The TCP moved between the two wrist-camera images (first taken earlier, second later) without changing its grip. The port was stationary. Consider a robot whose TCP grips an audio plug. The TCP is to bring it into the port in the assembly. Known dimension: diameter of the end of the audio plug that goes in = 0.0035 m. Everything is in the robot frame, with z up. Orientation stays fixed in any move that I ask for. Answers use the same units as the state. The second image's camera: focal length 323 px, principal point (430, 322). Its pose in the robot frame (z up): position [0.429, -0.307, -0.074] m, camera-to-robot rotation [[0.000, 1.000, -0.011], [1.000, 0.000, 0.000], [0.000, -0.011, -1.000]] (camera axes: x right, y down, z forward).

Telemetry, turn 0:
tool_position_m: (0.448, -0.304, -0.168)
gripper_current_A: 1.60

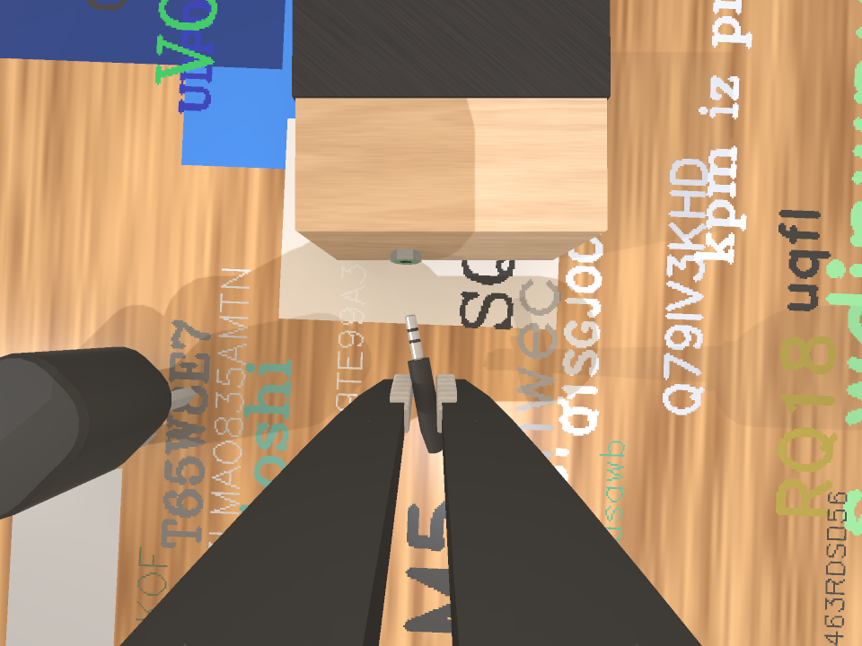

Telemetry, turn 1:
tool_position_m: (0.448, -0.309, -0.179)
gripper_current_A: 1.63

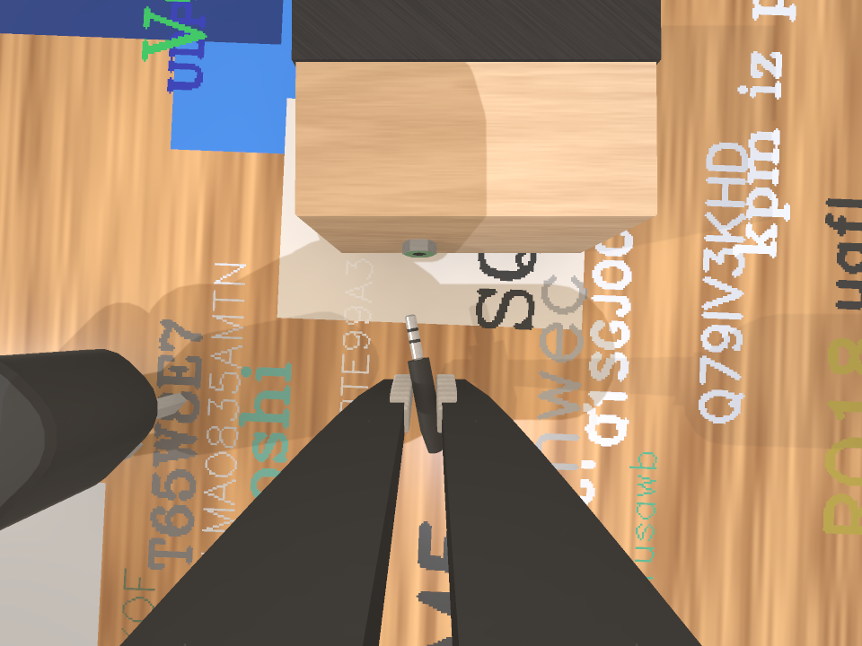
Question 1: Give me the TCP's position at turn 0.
(0.448, -0.304, -0.168)
